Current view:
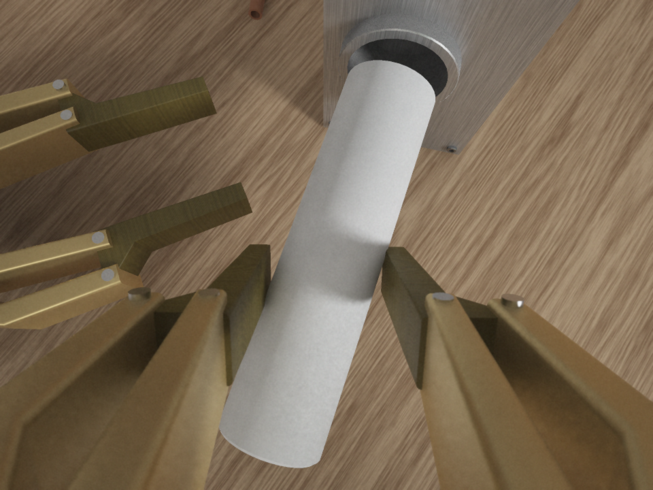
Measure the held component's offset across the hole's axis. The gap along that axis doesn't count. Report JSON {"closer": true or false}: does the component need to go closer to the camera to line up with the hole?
{"closer": true}
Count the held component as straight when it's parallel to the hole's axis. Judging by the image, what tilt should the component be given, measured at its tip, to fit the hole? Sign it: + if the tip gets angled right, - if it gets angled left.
-7°
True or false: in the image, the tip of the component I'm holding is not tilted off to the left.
True
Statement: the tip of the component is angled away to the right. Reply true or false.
true
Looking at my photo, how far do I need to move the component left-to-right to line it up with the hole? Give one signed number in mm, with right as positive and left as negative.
+1.0 mm
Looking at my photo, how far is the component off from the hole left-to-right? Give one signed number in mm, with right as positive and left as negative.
-1.0 mm
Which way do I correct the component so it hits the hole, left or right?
right
